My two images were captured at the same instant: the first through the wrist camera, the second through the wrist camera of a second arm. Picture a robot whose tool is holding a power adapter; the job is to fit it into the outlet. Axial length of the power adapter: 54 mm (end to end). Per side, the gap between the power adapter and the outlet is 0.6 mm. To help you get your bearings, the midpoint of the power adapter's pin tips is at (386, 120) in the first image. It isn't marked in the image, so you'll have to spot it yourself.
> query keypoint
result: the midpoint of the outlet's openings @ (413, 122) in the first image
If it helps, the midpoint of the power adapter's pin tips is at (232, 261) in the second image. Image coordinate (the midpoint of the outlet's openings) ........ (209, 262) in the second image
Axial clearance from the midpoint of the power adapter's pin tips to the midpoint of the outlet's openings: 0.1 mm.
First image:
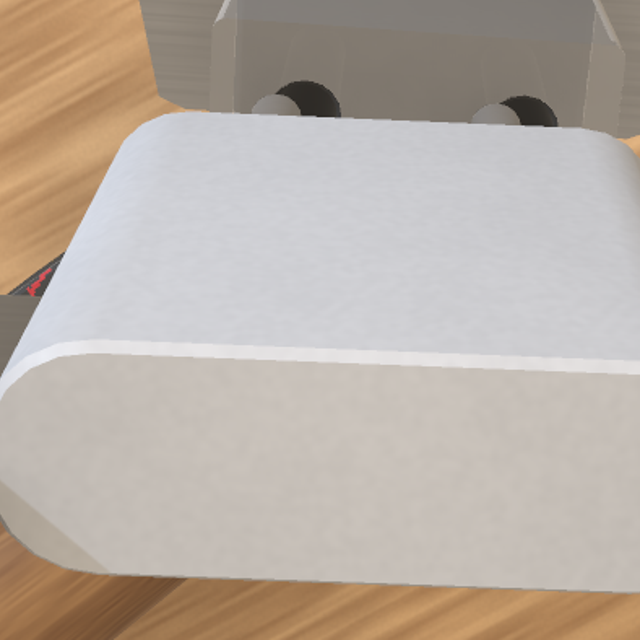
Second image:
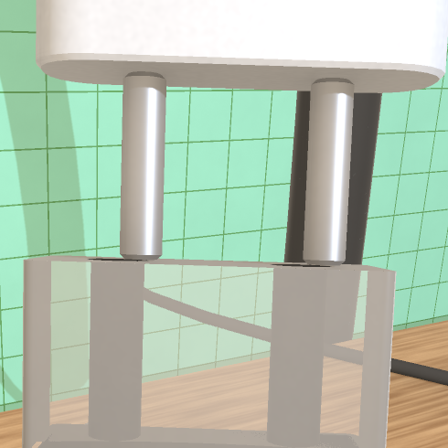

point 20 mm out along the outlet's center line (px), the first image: (414, 215)
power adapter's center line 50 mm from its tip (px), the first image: (372, 435)
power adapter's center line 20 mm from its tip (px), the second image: (239, 63)
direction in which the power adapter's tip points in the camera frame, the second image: [-0.03, 0.99, 0.12]
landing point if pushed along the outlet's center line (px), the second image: (232, 263)
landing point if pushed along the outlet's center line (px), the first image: (386, 120)
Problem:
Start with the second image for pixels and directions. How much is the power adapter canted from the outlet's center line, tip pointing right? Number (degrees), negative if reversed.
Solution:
0
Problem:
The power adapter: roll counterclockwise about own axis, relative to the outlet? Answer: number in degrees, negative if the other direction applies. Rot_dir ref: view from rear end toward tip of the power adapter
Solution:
+2
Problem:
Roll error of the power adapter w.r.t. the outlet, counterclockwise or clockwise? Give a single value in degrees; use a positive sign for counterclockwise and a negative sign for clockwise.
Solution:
+2
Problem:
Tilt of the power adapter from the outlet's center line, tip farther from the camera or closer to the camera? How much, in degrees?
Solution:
0°
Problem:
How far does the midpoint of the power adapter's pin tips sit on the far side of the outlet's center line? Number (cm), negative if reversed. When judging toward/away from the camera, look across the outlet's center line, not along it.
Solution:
0.00
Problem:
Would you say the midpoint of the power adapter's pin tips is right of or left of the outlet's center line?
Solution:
right
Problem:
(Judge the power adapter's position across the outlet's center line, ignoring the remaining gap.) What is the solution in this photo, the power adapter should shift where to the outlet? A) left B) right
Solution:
A
